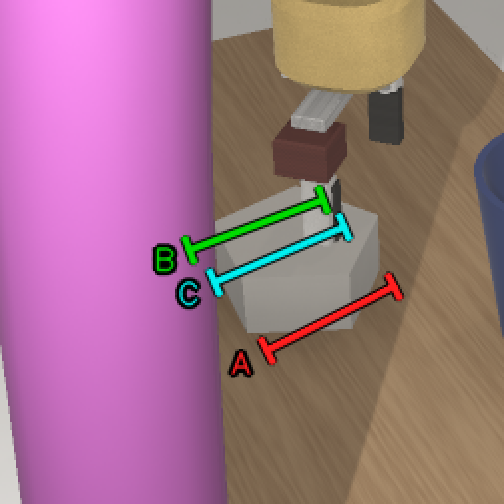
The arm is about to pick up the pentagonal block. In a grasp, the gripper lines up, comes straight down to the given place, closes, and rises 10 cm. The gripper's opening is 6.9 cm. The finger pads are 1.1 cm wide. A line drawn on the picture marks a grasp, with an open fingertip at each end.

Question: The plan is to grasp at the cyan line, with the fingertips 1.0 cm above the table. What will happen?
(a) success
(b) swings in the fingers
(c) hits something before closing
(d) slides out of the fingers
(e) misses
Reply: a
